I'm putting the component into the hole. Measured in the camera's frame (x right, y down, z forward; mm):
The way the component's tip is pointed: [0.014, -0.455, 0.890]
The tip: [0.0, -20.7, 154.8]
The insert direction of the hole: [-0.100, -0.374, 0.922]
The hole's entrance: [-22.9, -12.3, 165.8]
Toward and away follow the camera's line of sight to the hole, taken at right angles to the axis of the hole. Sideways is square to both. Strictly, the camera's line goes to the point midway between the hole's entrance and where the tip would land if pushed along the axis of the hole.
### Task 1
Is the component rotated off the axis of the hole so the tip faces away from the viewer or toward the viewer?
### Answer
toward
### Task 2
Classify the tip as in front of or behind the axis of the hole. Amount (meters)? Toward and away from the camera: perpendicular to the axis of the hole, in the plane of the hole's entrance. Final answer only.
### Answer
0.010 m in front
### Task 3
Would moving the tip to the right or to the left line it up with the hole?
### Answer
left
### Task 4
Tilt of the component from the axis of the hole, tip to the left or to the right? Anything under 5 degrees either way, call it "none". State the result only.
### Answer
right
